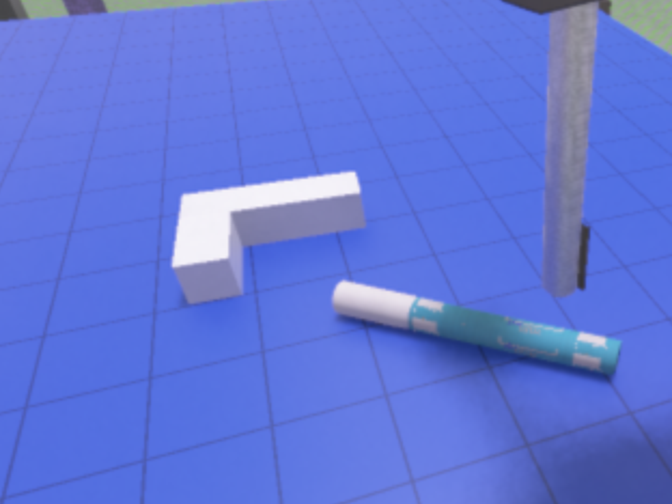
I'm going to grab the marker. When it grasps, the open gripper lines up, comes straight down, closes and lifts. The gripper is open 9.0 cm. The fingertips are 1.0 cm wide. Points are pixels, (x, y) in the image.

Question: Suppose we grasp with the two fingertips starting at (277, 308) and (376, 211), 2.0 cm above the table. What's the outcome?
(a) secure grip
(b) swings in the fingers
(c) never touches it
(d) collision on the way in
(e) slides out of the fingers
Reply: c
